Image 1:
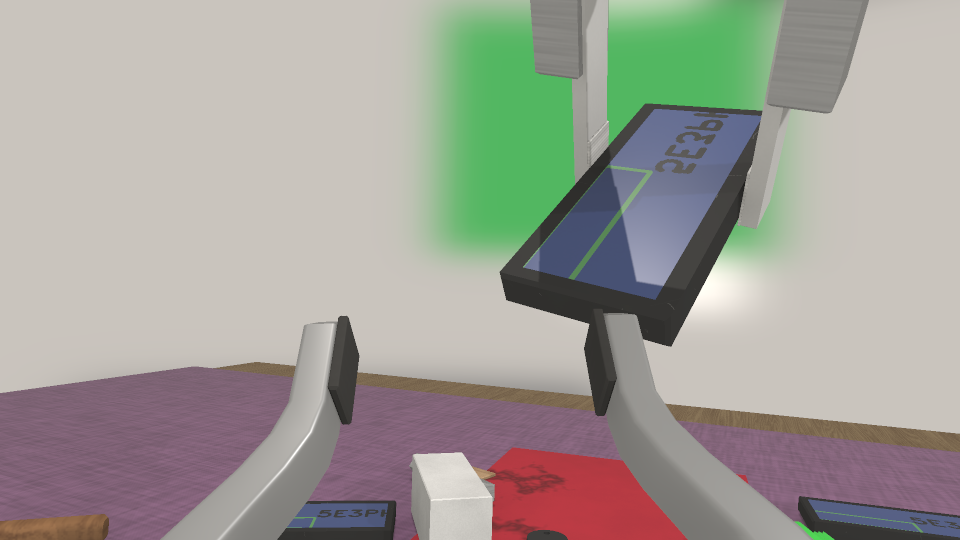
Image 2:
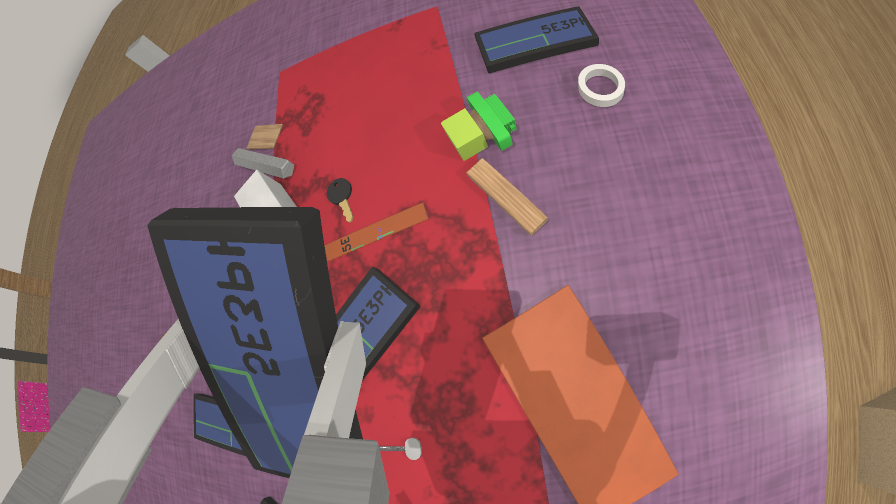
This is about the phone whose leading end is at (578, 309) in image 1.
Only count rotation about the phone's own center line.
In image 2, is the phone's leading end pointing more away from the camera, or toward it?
away
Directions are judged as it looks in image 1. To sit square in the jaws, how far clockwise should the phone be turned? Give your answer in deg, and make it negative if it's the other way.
+5
